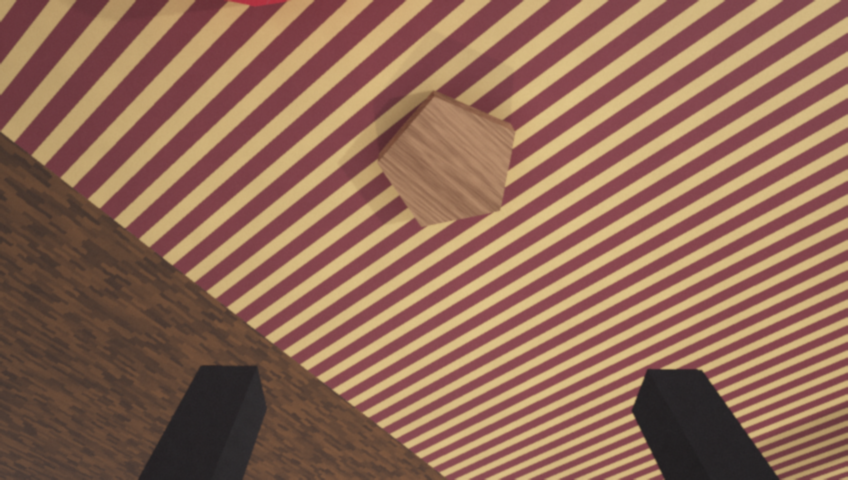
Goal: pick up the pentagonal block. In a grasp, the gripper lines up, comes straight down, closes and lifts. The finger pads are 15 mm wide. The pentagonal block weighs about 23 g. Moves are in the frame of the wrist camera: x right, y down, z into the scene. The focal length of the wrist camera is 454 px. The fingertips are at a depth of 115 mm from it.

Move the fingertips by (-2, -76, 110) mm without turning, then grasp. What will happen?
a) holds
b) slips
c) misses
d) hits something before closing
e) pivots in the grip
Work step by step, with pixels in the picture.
Open fingertips: (339, 157) and (529, 161)
Their height above the table: 6 mm
Way in: clear.
The fingers overlap it by 7 mm from their tips.
Width at the pads: 63 mm
Once gripped, the pads press on it head-on.
Weight: about 23 g
Center of mass: (448, 163), 3 mm horizontally from the middle of where it's gripped
The pads can hold that.
Answer: a

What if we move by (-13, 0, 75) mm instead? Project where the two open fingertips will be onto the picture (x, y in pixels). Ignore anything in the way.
(297, 326) and (522, 328)

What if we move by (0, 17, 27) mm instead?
(295, 410) and (596, 412)

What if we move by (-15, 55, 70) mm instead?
(287, 463) and (518, 464)

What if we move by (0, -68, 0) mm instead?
(264, 112) and (636, 119)

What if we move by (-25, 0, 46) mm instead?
(239, 341) and (505, 344)

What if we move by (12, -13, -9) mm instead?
(304, 337) and (707, 340)
